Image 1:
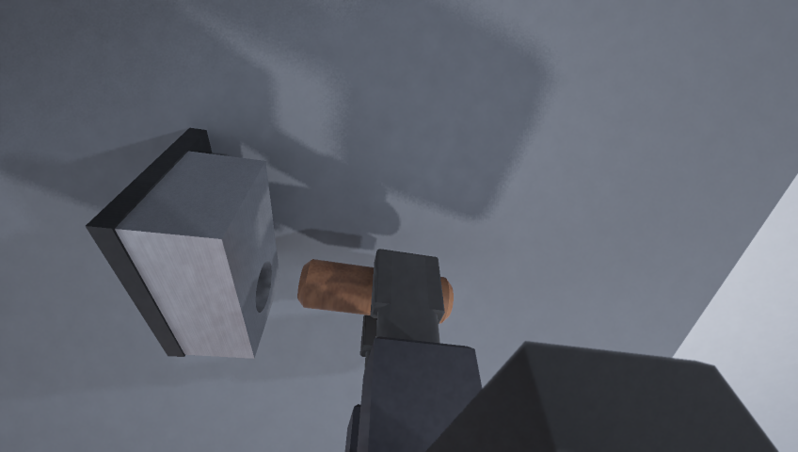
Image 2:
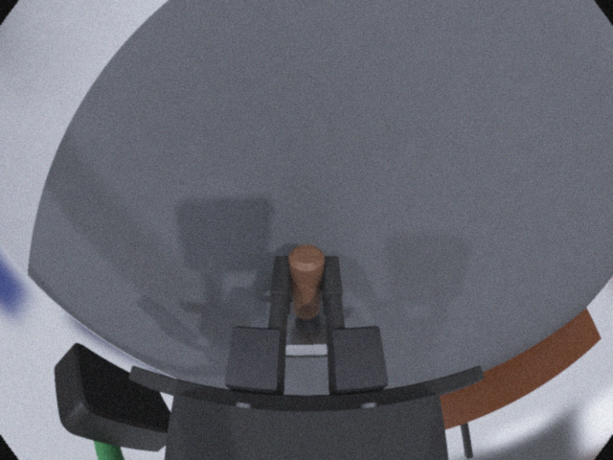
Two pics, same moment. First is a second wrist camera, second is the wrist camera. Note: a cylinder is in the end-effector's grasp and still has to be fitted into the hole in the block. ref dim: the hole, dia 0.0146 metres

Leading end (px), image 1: [301, 282]
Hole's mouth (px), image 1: [264, 286]
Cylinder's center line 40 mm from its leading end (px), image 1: [434, 299]
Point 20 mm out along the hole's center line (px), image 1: [335, 291]
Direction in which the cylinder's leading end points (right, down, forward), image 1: [-0.98, -0.15, -0.13]
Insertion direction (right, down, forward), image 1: [-0.99, -0.11, -0.12]
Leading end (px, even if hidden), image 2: [306, 309]
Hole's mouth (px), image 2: [308, 321]
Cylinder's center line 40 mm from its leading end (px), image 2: [306, 261]
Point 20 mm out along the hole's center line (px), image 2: [306, 303]
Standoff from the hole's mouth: 10 mm
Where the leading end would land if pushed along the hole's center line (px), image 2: [307, 318]
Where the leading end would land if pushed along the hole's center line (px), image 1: [266, 279]

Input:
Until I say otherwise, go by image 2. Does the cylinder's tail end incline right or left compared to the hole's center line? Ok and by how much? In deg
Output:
Right, 2 degrees

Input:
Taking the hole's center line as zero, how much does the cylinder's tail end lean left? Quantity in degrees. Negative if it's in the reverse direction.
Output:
-2

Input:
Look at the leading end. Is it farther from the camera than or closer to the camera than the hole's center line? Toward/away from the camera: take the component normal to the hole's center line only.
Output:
Farther

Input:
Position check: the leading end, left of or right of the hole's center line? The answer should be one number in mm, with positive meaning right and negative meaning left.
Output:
0

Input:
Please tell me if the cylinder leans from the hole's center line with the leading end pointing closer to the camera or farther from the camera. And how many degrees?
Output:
Farther, 1 degree

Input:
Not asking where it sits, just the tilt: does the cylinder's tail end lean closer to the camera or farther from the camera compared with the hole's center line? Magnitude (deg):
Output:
Closer, 1 degree
